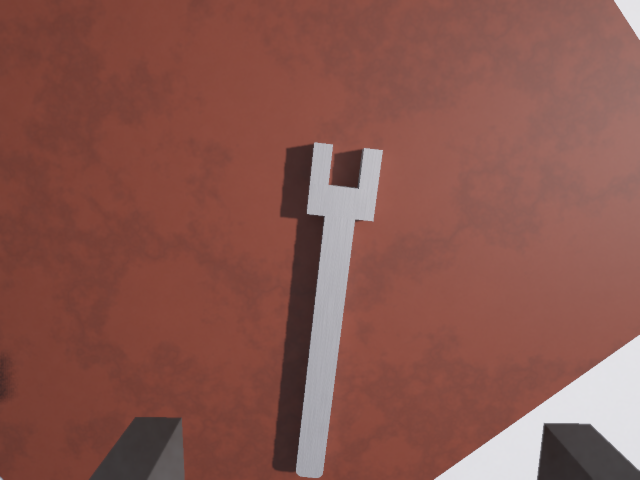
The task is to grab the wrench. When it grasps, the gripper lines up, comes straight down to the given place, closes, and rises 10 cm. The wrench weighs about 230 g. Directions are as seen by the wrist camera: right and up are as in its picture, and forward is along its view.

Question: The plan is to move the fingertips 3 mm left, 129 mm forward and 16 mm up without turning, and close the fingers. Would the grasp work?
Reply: Yes
